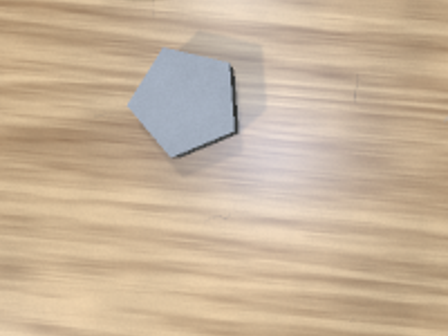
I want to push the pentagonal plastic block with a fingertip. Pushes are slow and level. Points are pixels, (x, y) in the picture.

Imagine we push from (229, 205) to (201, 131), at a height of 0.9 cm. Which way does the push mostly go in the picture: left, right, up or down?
up

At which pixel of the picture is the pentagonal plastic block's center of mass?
(188, 103)

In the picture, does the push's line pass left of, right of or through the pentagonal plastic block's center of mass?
Through it

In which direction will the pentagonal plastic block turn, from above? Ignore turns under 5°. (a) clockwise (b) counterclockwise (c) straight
c
